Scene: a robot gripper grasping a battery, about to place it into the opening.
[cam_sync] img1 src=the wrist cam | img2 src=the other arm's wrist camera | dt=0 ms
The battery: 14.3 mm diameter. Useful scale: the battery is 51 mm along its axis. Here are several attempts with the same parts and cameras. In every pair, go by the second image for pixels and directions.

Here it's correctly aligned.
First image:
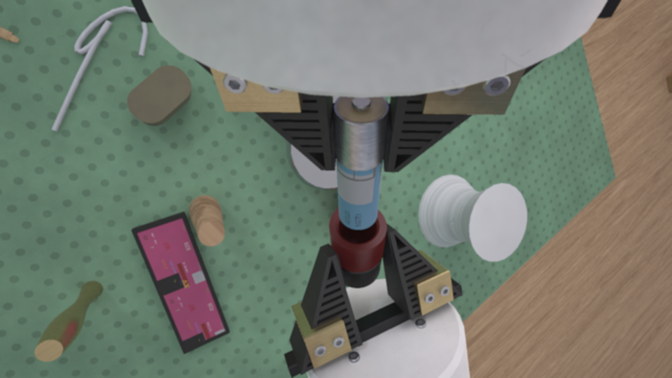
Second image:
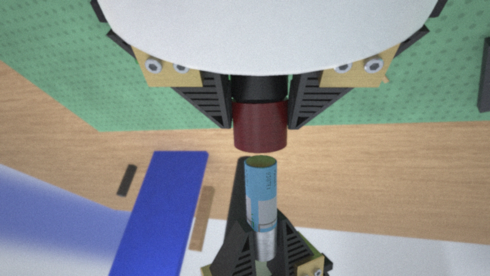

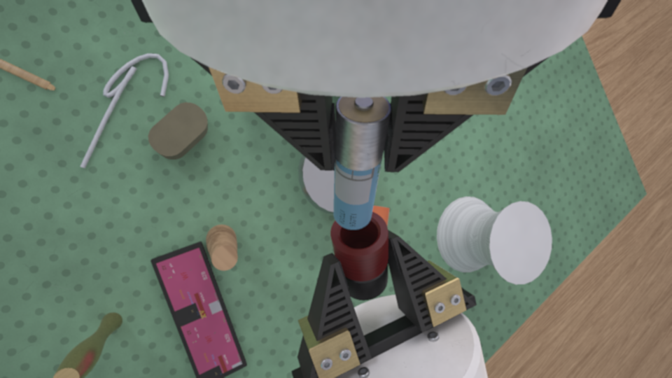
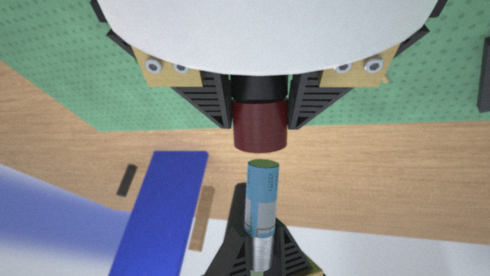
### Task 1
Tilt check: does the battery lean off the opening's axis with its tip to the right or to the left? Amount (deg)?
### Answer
right, 4°

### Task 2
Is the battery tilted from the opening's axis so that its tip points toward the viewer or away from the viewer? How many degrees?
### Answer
away, 9°

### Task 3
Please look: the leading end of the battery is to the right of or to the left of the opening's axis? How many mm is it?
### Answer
right, 1.3 mm

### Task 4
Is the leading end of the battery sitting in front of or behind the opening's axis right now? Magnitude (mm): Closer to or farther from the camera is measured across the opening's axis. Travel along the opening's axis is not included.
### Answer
behind, 1.5 mm
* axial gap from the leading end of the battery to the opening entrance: 9.9 mm

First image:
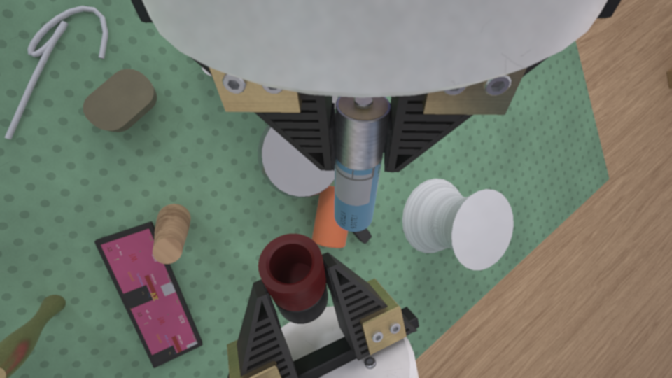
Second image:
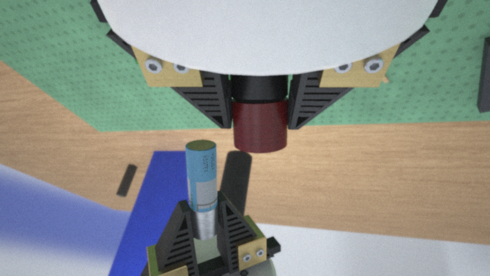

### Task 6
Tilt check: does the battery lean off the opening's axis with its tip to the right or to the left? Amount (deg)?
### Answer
right, 3°

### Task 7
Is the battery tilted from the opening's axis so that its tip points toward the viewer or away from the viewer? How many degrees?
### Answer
toward, 2°

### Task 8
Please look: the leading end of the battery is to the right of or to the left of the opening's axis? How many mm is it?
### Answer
left, 26.5 mm

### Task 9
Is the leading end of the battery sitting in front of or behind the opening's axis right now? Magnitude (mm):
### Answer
behind, 9.9 mm
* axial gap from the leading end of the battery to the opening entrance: 2.3 mm

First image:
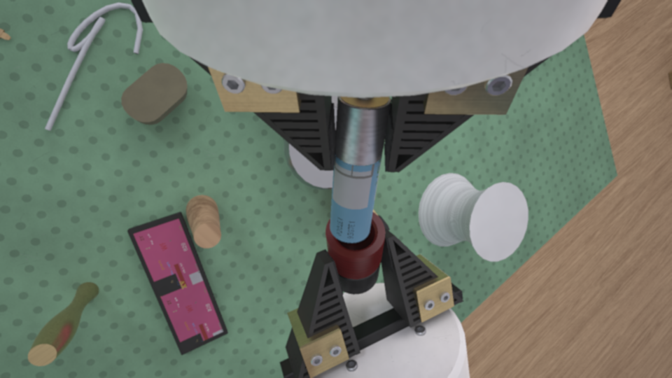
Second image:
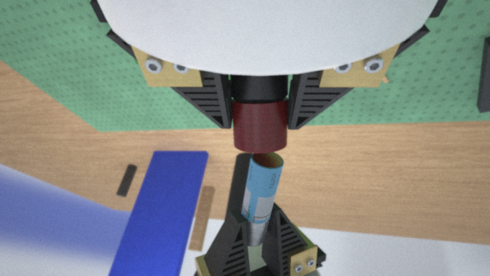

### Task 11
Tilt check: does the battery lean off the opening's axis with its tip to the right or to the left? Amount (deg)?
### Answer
right, 10°

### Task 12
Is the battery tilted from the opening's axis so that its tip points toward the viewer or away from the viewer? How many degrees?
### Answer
toward, 10°

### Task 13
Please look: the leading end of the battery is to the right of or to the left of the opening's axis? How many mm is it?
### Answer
right, 3.0 mm

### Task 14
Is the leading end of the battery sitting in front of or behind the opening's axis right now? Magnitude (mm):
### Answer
in front, 1.5 mm
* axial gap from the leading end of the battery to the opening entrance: 6.5 mm

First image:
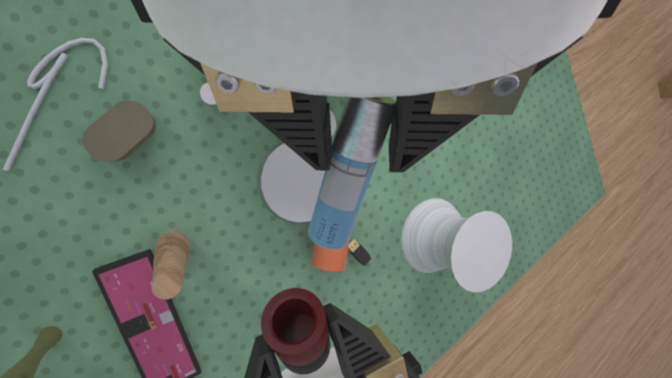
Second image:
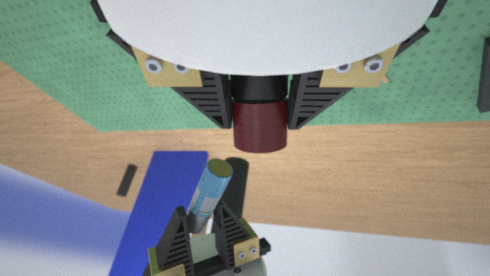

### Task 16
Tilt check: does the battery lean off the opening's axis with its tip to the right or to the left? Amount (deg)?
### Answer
right, 24°

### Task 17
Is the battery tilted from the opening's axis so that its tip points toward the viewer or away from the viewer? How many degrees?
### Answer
toward, 17°

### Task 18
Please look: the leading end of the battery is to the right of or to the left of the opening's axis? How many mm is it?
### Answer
left, 19.4 mm

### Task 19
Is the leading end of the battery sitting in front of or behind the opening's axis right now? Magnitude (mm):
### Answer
behind, 16.7 mm
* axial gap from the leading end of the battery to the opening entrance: 18.2 mm
